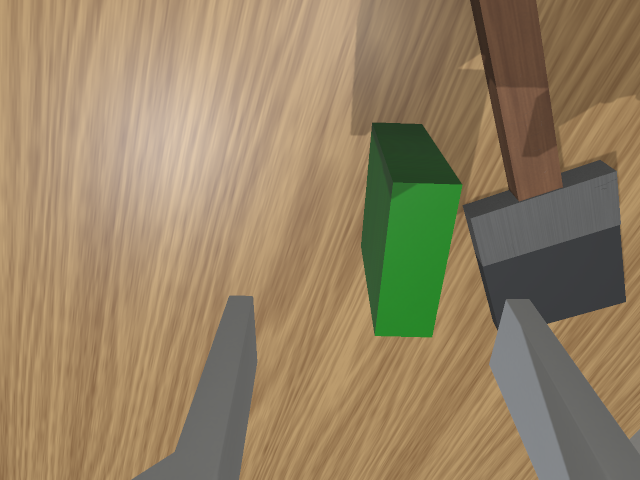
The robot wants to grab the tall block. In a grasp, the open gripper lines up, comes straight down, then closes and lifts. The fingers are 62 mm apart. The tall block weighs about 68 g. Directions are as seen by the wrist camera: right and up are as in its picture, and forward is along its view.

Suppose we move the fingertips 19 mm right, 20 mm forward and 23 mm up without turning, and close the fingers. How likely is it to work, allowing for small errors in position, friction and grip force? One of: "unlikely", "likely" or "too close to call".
unlikely
